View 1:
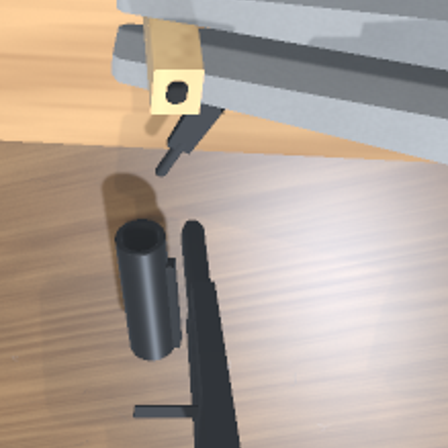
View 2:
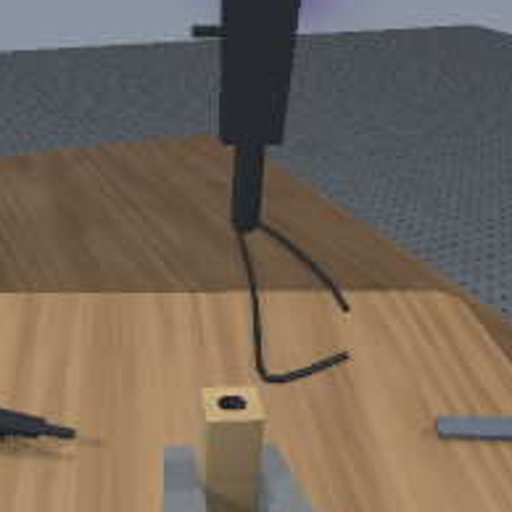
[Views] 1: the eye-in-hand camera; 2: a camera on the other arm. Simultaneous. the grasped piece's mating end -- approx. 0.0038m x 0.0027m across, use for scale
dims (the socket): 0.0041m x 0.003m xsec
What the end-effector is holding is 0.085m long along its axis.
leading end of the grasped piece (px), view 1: (191, 227)
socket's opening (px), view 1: (176, 92)
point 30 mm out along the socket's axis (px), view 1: (194, 251)
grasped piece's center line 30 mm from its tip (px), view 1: (214, 433)
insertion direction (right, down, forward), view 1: [0.00, -0.76, 0.64]
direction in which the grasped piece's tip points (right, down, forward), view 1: [0.00, -0.76, 0.64]
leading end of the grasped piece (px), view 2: (244, 229)
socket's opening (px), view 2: (232, 403)
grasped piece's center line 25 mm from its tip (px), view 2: (257, 43)
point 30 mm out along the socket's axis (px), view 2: (246, 200)
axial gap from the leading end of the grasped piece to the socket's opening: 25.9 mm
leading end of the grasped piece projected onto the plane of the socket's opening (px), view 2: (232, 403)
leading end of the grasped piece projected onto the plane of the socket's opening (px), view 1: (176, 92)

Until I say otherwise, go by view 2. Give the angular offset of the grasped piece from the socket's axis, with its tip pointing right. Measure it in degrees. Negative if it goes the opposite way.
0

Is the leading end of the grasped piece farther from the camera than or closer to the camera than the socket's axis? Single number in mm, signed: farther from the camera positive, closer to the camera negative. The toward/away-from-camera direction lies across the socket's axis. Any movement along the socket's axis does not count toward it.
0.0
